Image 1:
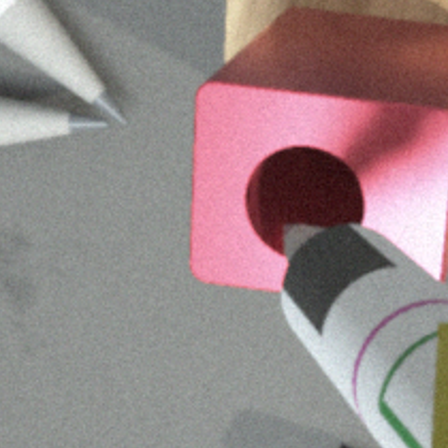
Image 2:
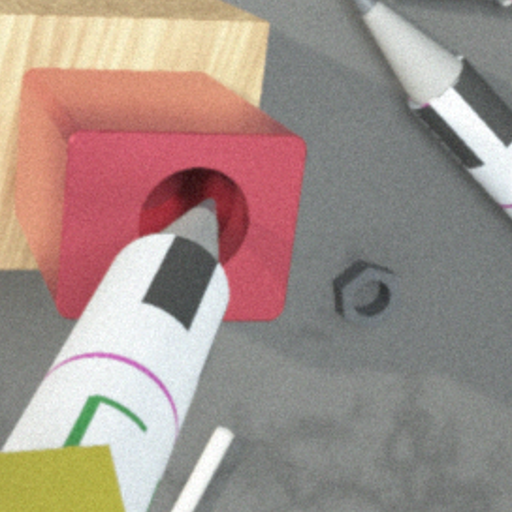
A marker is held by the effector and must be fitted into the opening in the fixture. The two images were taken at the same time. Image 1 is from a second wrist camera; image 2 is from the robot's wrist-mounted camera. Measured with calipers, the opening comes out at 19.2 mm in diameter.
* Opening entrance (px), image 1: (304, 204)
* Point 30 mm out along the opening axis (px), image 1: (263, 269)
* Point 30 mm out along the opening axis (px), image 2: (241, 275)
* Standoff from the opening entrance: 1.6 mm
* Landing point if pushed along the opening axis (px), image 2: (207, 201)
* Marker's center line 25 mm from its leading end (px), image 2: (182, 260)
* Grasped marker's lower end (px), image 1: (289, 229)
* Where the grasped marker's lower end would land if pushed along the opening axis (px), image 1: (291, 226)
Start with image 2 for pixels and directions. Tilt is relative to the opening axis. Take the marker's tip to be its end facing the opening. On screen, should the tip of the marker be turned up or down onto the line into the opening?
down
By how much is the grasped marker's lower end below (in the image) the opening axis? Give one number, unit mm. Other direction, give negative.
-3.7
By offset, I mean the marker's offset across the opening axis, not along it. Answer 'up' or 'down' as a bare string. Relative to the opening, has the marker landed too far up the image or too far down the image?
up
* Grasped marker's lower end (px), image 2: (210, 203)
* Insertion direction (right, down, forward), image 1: [0.09, -0.37, 0.93]
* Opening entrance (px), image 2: (193, 222)
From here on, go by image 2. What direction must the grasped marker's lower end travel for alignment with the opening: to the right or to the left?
Left
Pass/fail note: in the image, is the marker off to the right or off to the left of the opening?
Off to the right
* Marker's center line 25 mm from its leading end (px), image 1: (325, 267)
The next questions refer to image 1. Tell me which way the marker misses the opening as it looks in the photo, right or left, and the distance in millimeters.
Left, 2.3 millimeters
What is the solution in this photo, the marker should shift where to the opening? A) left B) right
B
